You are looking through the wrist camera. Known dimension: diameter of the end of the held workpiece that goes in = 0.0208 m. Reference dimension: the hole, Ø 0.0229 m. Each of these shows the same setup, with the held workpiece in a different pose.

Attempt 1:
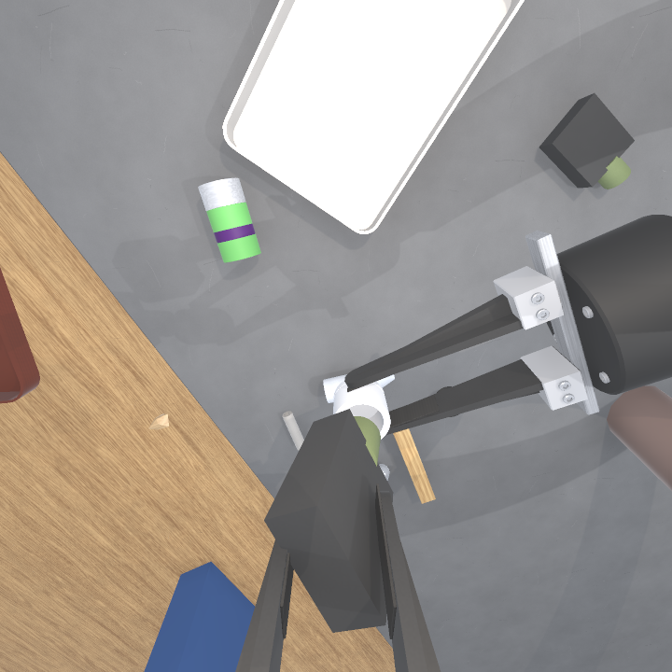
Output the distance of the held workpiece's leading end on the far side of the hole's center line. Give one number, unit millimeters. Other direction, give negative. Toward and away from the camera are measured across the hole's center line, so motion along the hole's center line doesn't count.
-3.8
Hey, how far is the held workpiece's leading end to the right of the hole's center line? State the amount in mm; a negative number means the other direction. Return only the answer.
-1.9
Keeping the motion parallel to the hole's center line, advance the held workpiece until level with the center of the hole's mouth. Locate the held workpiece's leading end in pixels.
[357, 417]
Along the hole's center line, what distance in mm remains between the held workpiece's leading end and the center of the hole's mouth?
13.8 mm

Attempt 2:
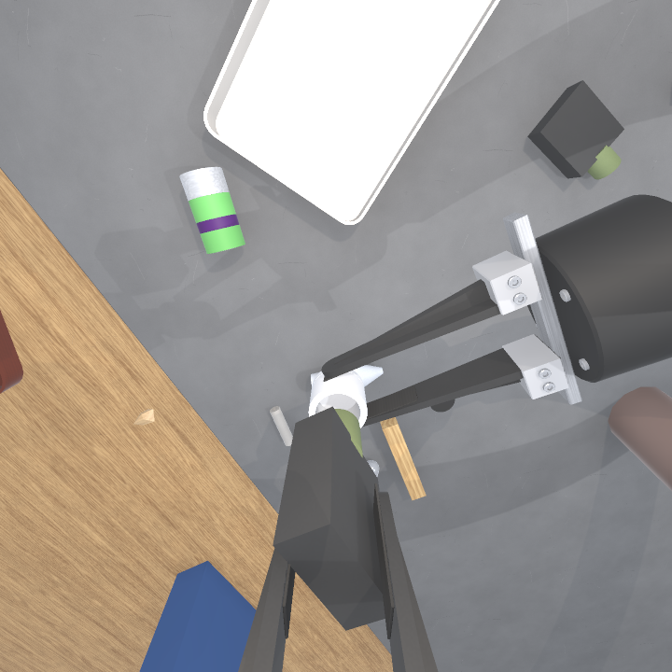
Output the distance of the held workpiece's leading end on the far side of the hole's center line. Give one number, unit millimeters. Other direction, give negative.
0.0
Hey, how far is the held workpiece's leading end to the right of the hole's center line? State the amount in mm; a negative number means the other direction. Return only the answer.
0.0
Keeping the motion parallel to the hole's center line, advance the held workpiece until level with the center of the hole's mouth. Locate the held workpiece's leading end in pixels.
[338, 413]
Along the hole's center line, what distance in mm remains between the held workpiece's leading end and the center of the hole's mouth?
10.6 mm

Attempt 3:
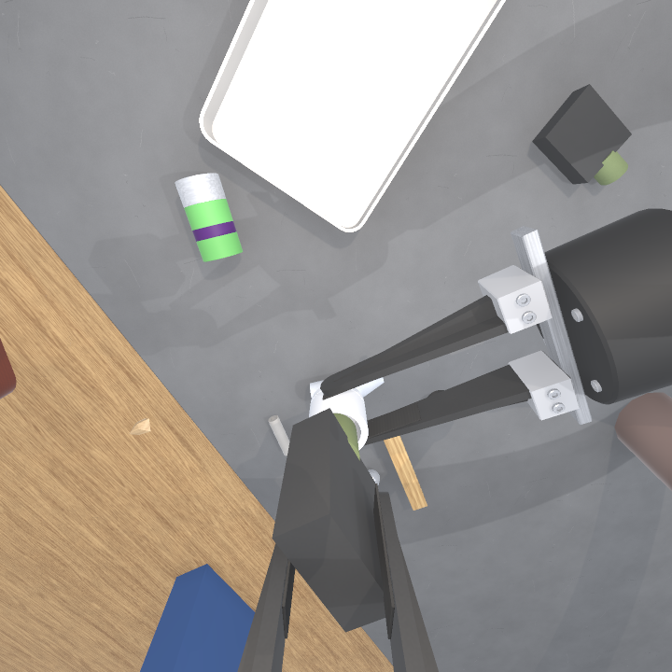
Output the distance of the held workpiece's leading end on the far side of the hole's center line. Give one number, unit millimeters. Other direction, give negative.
-2.2
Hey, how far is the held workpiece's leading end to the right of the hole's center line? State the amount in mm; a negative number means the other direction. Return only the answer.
-1.3
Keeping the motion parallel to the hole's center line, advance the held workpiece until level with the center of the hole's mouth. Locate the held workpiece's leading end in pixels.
[334, 429]
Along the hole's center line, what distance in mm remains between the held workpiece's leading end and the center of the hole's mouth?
1.2 mm

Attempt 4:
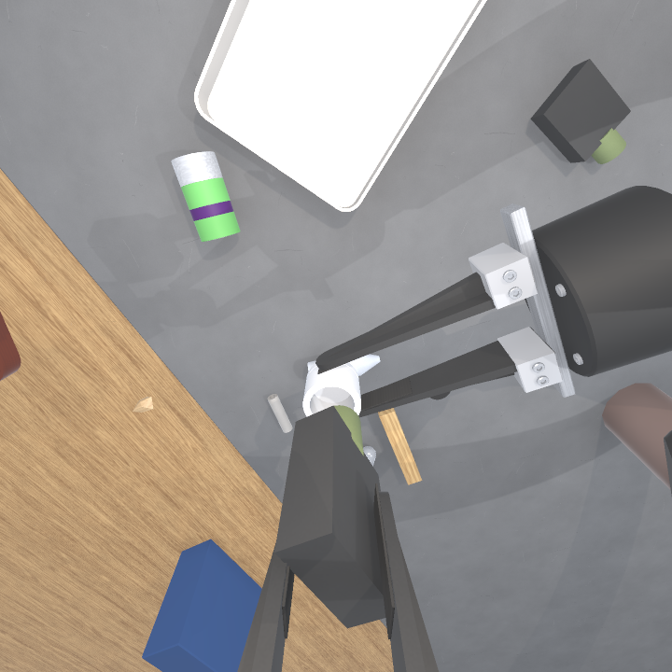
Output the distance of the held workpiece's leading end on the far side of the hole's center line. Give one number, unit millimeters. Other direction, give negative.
0.1
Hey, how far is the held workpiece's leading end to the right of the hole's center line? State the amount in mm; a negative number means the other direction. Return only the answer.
3.2
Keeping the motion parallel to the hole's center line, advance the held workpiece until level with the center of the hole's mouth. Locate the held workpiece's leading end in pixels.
[338, 405]
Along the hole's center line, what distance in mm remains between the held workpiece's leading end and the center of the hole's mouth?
12.7 mm

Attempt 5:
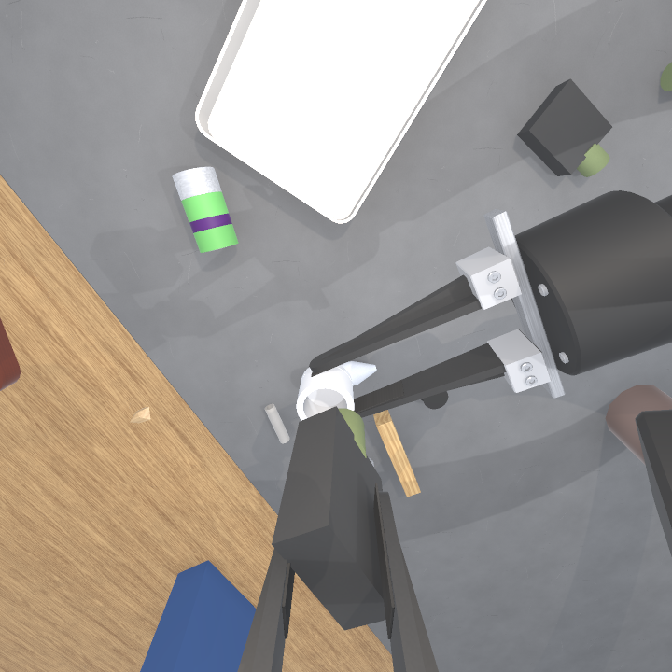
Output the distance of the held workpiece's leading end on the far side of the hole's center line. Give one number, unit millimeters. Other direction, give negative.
0.3
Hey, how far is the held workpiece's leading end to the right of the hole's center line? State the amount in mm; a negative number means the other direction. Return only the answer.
8.7
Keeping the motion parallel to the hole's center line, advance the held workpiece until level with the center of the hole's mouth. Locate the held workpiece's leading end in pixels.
[342, 408]
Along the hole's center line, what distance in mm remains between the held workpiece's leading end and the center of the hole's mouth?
14.2 mm

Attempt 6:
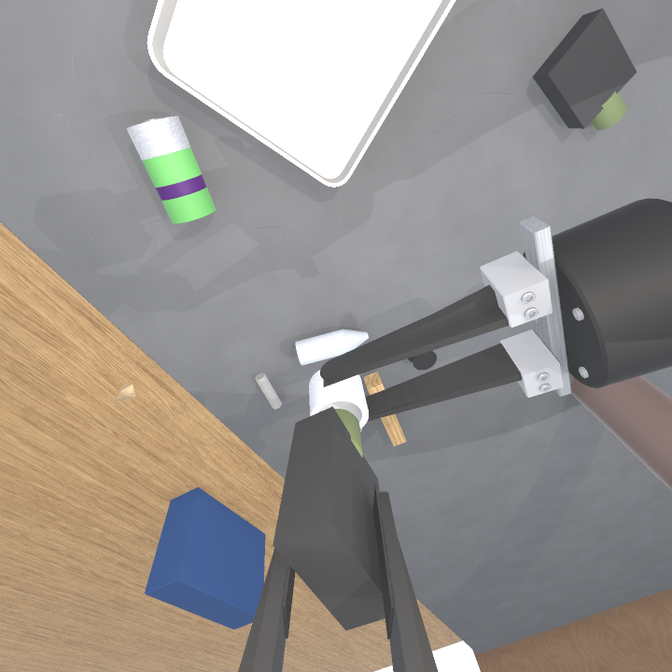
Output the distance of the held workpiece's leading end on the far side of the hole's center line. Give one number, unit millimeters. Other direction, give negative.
-3.9
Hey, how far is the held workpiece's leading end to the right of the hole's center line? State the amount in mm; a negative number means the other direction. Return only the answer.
-1.3
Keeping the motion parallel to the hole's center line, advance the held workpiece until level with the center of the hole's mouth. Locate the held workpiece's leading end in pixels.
[336, 412]
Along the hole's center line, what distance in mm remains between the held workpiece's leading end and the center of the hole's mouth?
8.8 mm

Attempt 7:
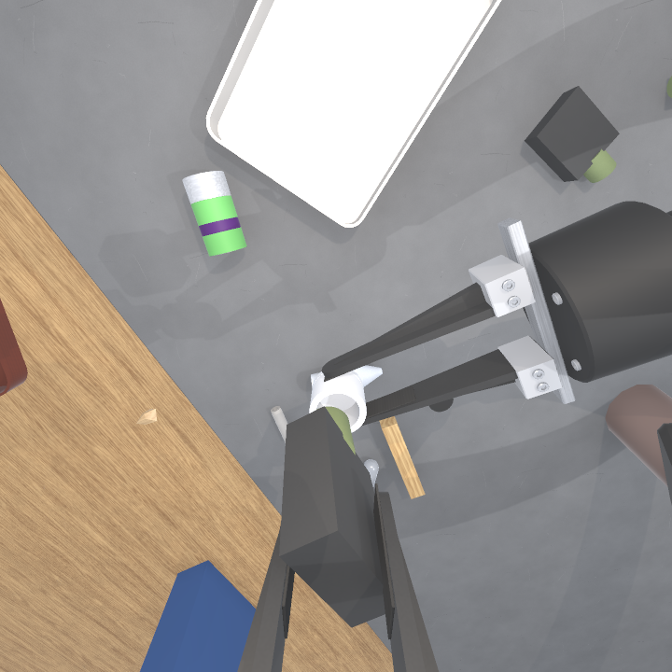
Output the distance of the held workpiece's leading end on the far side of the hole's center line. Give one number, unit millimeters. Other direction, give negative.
-4.0
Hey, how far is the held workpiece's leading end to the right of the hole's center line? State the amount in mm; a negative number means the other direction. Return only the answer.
-5.2
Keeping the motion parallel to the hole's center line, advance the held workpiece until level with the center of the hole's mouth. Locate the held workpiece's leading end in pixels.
[328, 405]
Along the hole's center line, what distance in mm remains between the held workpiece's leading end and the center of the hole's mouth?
14.9 mm

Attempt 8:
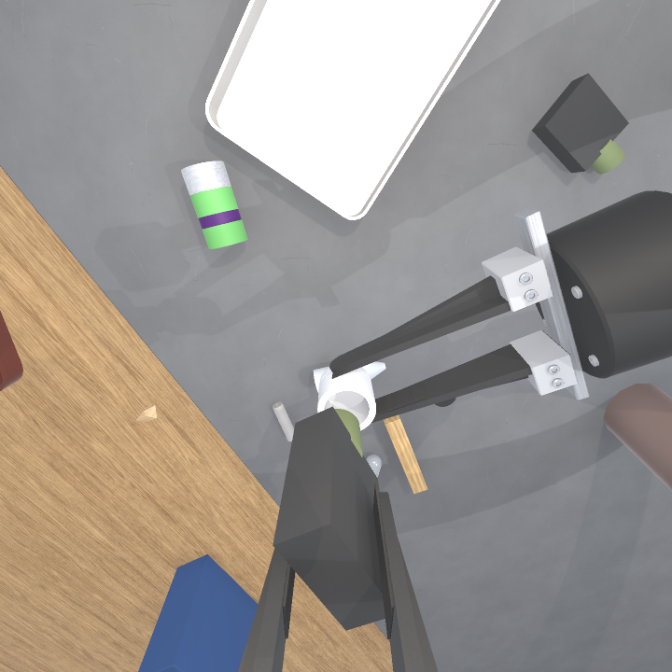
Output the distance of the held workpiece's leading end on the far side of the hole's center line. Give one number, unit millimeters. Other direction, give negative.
1.0
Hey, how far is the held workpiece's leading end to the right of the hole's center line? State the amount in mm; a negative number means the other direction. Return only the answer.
-4.7
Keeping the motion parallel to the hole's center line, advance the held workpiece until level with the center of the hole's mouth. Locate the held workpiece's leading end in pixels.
[337, 412]
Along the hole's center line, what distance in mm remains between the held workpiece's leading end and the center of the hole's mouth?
11.3 mm
